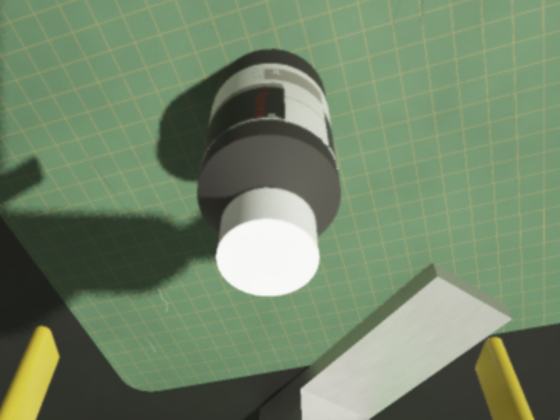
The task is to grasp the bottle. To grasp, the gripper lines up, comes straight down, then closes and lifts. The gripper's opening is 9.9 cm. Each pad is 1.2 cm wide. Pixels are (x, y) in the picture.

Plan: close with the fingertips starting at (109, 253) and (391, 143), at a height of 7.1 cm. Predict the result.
It's held firmly, and lifts cleanly.
